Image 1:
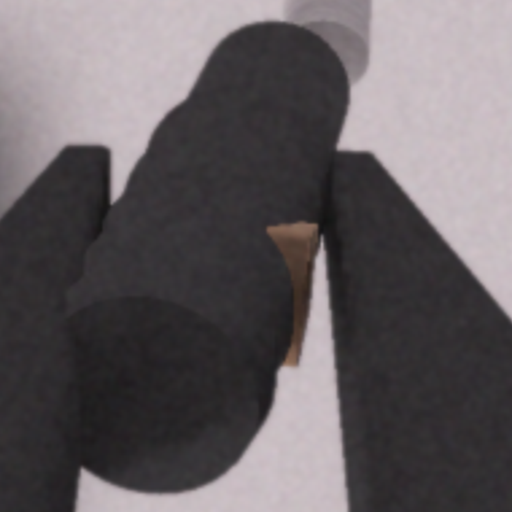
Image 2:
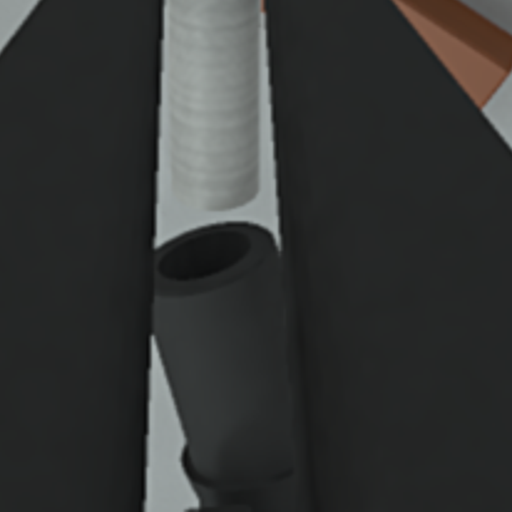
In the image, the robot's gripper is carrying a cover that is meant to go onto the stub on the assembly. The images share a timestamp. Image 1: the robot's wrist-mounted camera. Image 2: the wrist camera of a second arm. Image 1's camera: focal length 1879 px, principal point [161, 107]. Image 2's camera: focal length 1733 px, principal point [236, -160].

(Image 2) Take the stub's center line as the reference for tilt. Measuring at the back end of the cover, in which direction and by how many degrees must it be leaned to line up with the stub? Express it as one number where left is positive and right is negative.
+15°
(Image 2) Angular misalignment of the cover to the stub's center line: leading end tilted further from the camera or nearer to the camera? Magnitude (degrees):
Further, 9°
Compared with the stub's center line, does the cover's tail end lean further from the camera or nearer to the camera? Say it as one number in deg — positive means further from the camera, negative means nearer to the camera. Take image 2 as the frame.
-9
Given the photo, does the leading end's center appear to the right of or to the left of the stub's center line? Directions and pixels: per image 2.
Left
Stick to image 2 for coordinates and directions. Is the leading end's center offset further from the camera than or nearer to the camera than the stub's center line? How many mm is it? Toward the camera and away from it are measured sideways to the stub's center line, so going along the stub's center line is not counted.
Nearer, 3.2 mm
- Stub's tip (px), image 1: [323, 57]
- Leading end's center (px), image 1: [275, 90]
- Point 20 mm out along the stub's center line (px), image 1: [310, 240]
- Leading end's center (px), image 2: [204, 255]
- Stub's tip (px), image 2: [215, 185]
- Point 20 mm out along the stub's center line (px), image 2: [217, 397]
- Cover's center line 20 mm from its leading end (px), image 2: [272, 483]
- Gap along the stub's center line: 4.0 mm
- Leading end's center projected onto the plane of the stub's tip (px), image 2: [204, 209]
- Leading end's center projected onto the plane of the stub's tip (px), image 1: [279, 57]
